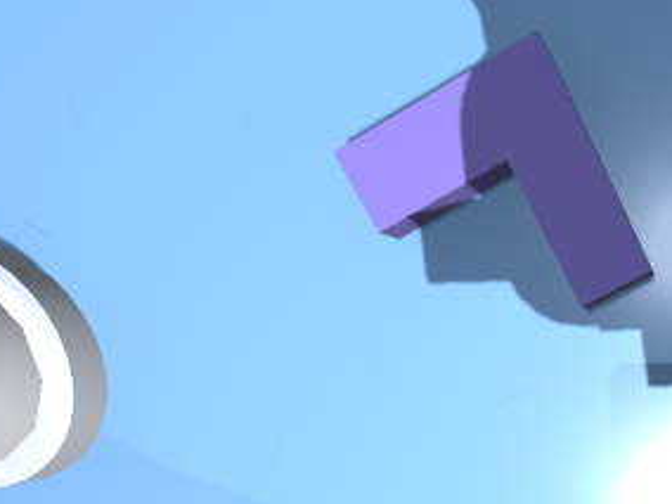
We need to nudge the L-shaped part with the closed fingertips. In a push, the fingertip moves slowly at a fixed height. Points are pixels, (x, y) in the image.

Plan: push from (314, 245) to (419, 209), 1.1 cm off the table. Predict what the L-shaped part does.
It slides along with almost no turn.
